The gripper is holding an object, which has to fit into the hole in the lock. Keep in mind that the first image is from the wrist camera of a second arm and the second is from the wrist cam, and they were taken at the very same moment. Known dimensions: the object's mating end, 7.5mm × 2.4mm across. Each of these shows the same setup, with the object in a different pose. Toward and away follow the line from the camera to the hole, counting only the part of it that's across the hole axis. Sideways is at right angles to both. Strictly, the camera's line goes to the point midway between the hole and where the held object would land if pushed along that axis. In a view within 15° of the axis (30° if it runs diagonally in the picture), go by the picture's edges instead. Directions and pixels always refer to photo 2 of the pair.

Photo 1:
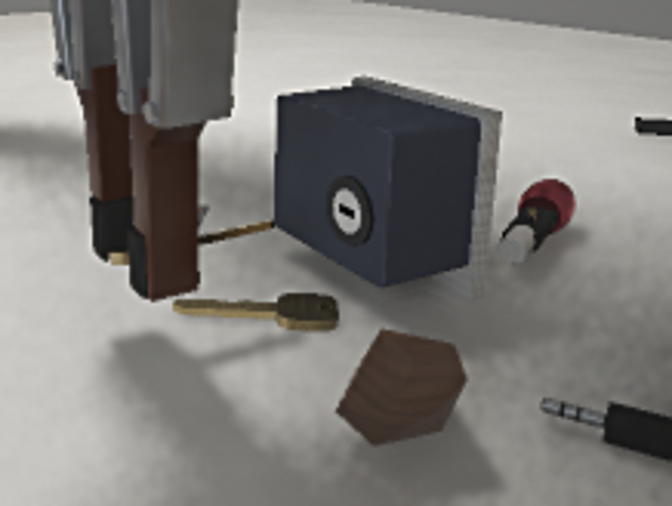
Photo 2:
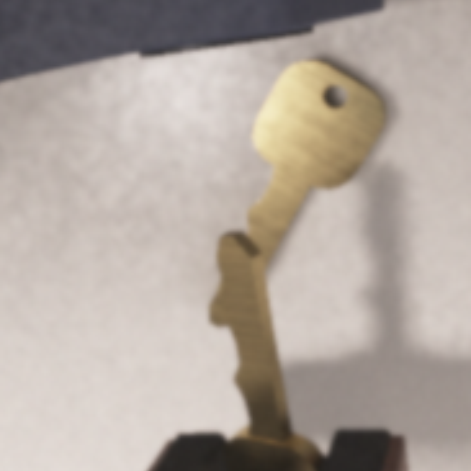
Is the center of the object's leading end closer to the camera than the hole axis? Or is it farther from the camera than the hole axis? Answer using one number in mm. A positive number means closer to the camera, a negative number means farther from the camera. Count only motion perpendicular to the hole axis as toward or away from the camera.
-0.9
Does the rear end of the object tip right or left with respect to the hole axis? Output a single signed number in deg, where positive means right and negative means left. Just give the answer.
+1
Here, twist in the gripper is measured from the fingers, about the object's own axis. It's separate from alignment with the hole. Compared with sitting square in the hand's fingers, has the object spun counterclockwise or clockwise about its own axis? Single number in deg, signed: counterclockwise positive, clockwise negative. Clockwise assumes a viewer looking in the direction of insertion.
+20
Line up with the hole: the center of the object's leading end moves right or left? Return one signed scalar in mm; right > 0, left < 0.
+2.1
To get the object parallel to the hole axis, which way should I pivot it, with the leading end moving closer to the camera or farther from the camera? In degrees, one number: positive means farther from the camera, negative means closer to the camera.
+1
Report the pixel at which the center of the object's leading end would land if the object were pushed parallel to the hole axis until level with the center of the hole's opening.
(209, 45)

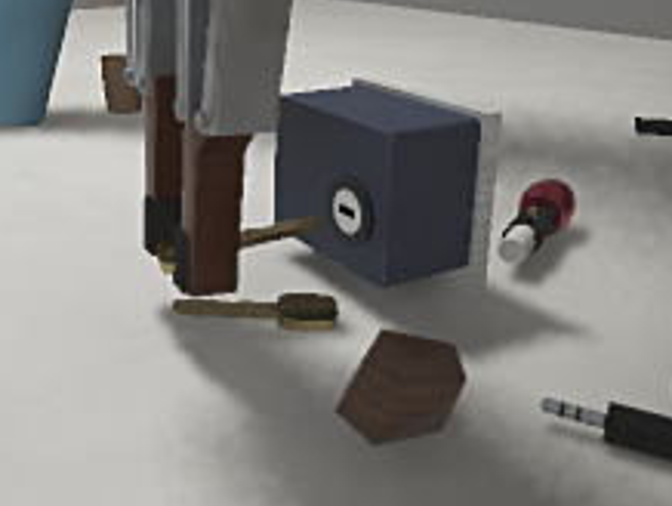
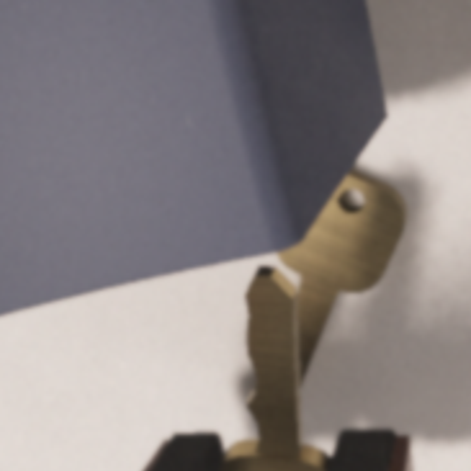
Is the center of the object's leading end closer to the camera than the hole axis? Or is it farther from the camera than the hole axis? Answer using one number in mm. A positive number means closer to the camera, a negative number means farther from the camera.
0.0
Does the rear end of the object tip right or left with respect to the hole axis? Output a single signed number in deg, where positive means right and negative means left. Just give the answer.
-11
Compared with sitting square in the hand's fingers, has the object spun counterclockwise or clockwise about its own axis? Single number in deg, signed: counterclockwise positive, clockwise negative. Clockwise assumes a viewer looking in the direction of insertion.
0
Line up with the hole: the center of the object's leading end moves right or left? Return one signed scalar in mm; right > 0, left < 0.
-1.4
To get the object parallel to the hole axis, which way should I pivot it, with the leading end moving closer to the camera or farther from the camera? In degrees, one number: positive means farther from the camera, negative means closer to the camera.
+16
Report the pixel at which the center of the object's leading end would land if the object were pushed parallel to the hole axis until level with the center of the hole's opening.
(242, 191)
